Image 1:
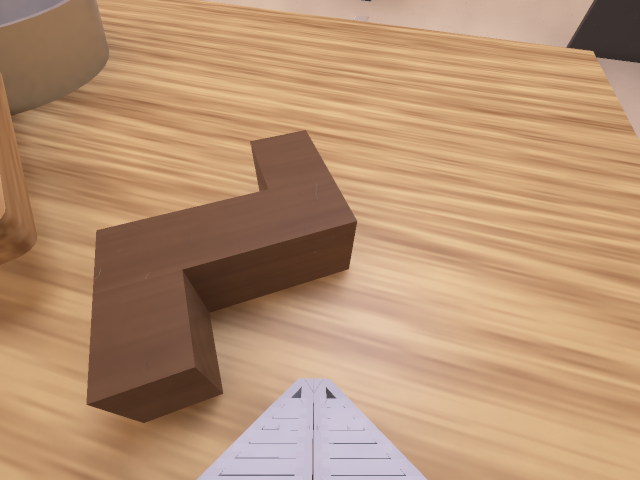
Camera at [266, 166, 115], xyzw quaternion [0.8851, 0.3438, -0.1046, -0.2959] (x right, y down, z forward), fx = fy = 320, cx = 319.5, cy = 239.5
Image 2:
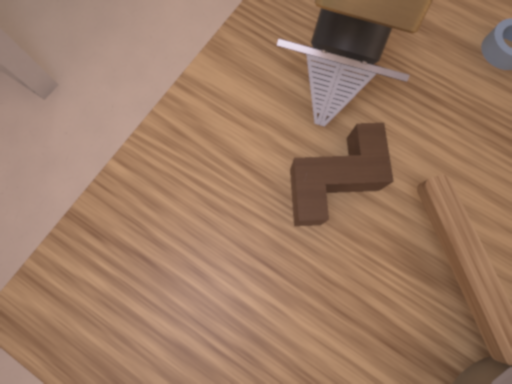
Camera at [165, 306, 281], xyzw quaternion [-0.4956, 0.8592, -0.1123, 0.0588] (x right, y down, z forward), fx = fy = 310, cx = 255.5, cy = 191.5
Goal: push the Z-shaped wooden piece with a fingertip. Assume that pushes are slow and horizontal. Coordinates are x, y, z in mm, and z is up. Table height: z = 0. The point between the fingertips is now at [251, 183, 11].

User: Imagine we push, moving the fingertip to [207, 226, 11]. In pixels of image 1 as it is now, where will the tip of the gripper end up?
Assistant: [307, 226]

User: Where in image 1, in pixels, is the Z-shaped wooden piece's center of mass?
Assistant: [238, 252]

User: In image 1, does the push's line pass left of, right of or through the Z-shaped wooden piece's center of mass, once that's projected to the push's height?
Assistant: Right of it

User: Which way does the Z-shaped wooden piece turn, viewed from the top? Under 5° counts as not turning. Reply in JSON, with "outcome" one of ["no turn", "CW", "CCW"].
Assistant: {"outcome": "CCW"}

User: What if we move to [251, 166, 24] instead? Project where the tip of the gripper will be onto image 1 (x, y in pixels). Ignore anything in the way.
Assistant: [267, 428]

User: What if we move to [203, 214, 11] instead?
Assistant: [277, 238]

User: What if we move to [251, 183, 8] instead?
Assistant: [313, 388]
